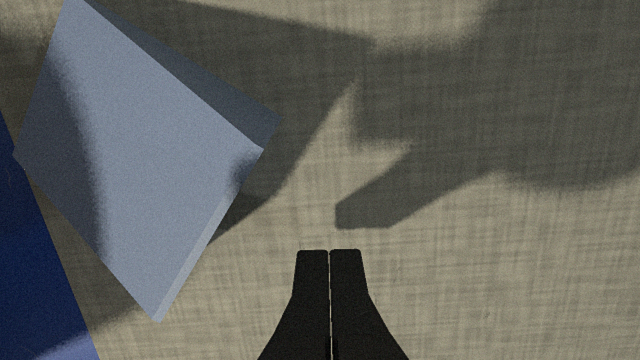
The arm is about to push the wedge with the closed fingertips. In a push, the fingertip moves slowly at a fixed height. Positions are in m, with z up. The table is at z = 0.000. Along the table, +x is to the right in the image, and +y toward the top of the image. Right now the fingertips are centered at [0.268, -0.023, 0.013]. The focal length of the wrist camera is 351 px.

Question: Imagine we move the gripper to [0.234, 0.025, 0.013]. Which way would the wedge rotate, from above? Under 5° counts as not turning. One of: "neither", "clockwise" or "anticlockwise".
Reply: anticlockwise

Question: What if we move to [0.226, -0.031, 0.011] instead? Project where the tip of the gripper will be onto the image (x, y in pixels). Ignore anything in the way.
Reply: [183, 281]
